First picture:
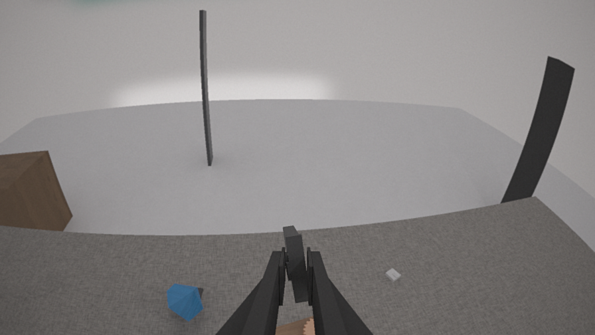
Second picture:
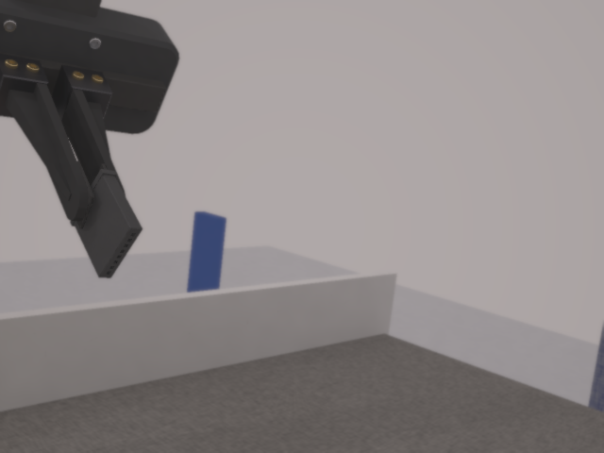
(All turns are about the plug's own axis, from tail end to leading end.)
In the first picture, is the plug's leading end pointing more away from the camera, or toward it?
away
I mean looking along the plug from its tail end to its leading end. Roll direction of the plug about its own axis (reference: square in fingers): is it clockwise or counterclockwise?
counterclockwise
